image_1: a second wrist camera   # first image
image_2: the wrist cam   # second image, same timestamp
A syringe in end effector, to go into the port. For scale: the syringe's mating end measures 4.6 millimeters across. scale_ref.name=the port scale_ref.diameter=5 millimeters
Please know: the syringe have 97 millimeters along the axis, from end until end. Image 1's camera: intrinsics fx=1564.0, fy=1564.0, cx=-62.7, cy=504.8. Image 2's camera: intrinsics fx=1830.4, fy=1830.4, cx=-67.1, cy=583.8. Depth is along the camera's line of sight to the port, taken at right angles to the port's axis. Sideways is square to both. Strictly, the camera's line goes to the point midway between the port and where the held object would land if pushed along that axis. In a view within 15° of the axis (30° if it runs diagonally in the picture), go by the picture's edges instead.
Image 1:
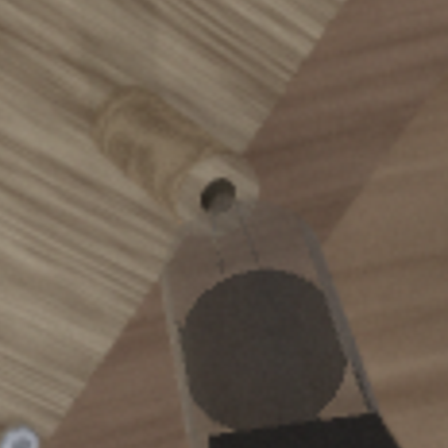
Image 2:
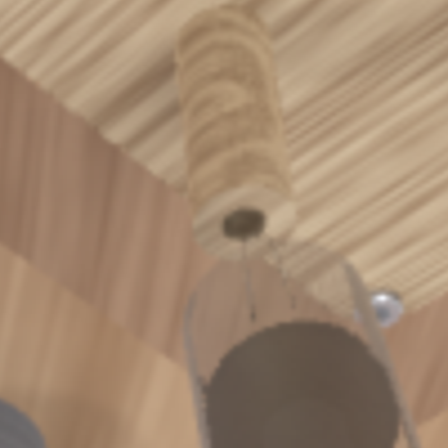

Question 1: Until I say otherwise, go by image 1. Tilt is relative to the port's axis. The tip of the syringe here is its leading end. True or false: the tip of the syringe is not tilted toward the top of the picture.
False
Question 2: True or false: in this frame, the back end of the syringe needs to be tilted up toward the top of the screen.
True
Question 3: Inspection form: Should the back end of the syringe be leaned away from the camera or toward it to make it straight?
The back end should be leaned 12° away from the camera.
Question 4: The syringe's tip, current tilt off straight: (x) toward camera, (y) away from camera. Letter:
y
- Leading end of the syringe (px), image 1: [224, 207]
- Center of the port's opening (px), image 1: [218, 196]
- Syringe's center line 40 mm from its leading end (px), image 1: [268, 375]
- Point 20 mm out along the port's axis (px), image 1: [291, 255]
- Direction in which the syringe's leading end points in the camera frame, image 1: [0.03, -0.59, 0.80]
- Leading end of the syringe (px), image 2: [257, 247]
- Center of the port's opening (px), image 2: [244, 224]
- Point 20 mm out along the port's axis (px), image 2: [261, 361]
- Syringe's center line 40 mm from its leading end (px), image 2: [306, 444]
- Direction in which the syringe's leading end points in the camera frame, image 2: [0.03, -0.59, 0.80]
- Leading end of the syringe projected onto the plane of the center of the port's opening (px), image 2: [253, 215]
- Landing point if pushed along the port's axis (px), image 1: [207, 194]
